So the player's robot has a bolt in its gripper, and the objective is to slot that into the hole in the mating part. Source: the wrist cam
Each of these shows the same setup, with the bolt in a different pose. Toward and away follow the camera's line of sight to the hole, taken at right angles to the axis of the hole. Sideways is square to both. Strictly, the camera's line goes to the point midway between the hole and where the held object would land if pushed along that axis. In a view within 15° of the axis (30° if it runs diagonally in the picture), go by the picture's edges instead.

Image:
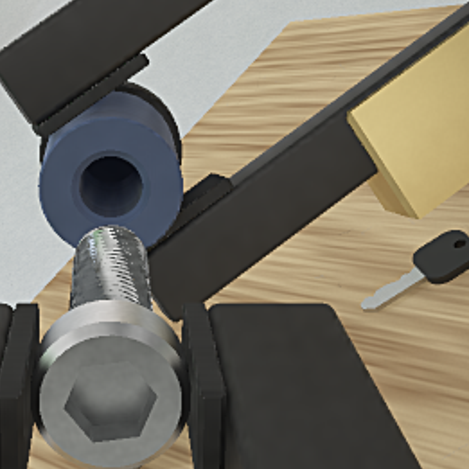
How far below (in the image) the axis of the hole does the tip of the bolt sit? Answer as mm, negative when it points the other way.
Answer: 0.0
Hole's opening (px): (110, 188)
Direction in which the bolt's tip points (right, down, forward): [-0.01, -0.23, 0.97]
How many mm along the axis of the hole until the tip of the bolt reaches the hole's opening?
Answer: Unclear from nearly end-on: roughly 32 to 51 mm. A look from the side would settle it.

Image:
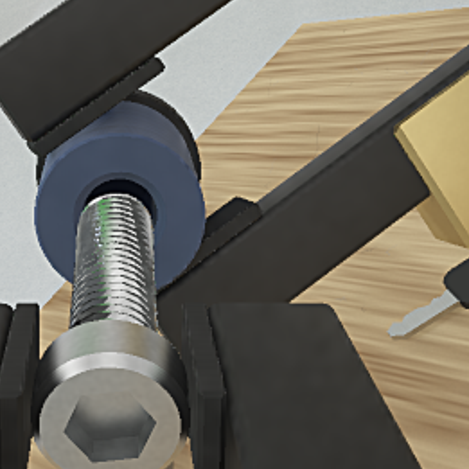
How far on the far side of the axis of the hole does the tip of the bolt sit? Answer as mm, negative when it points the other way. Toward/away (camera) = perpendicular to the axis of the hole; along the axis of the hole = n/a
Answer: -1.7
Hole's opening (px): (119, 217)
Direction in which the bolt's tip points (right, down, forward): [0.01, -0.39, 0.92]
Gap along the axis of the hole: 9.6 mm

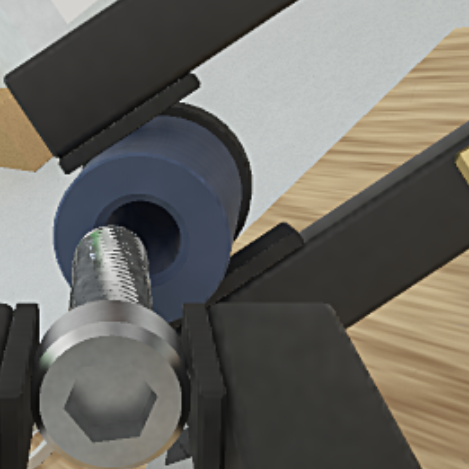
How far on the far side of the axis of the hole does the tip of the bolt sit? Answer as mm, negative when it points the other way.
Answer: +3.4
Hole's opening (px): (140, 241)
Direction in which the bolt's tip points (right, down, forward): [-0.01, -0.23, 0.97]
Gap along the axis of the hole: 2.0 mm

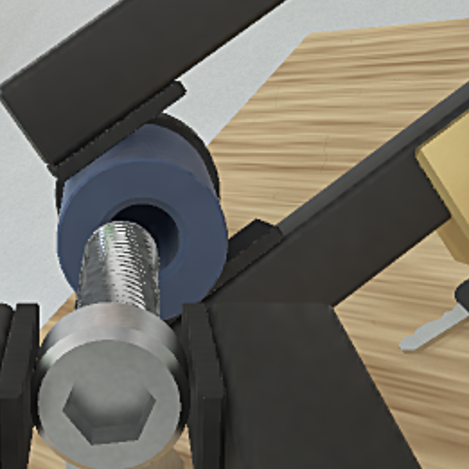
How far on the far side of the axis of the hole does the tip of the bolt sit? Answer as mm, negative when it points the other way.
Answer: -1.0
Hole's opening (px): (142, 242)
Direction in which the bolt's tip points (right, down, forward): [0.03, -0.25, 0.97]
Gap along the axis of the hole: 8.1 mm

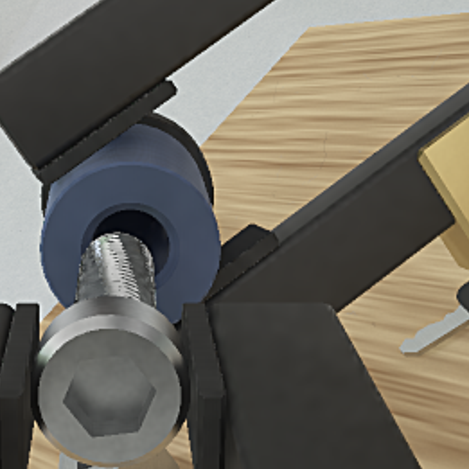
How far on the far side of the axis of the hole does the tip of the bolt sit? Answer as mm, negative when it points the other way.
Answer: +2.1
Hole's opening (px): (130, 250)
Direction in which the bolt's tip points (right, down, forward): [0.02, -0.19, 0.98]
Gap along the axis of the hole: 0.3 mm

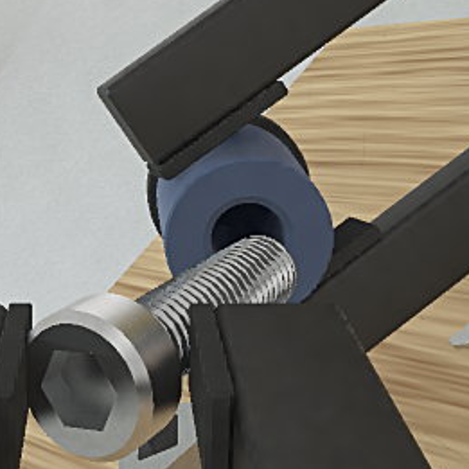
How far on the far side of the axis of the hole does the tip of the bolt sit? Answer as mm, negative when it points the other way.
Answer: -0.2
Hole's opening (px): (249, 241)
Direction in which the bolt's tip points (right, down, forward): [0.52, -0.18, 0.83]
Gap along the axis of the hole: 14.0 mm

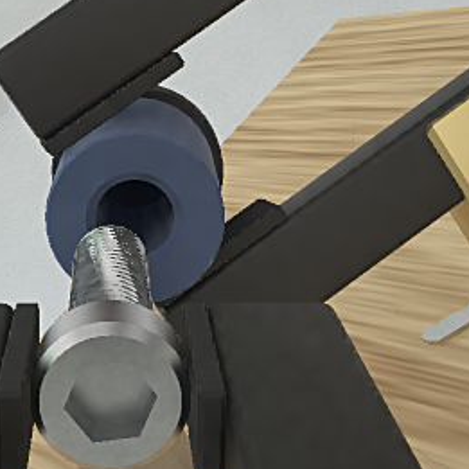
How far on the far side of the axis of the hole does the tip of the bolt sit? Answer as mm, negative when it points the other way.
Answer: +5.0
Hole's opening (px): (134, 220)
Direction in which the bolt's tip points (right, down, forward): [-0.01, -0.23, 0.97]
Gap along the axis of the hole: 2.3 mm

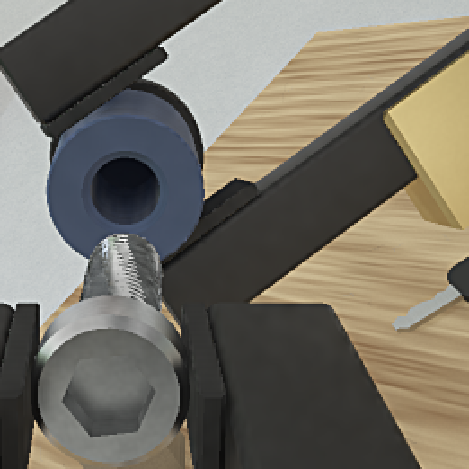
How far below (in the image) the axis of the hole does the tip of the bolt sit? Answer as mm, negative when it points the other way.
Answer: +4.7
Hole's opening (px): (125, 193)
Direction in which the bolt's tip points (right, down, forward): [0.04, -0.19, 0.98]
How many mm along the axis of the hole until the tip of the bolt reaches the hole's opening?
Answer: Unclear from nearly end-on: roughly 17 to 35 mm. A look from the side would settle it.
